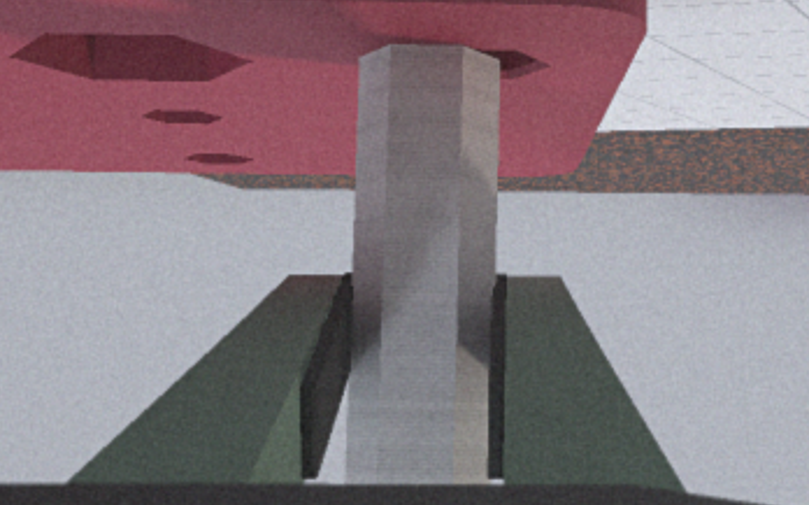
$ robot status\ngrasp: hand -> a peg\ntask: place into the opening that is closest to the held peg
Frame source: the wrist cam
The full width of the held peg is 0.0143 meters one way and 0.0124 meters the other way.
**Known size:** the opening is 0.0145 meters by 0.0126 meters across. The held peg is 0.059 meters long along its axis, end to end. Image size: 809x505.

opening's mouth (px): x=474, y=64
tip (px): x=430, y=59
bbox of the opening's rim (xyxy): [408, 50, 540, 78]
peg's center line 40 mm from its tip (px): x=418, y=460
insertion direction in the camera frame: [0.00, -0.99, 0.17]
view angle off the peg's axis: 77.3°
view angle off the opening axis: 77.4°
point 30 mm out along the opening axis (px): x=470, y=355
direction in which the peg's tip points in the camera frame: [0.01, -0.99, 0.17]
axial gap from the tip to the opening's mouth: 0.2 mm
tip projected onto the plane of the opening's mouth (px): x=430, y=56
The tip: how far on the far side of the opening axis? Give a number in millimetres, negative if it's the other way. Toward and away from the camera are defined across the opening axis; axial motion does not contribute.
-3.4
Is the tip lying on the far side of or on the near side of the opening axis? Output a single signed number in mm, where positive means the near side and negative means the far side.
3.4
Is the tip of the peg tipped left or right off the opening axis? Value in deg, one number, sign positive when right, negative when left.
0.6
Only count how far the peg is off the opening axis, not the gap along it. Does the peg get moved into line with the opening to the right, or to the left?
right
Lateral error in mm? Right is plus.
-4.5 mm
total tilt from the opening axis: 0.6°
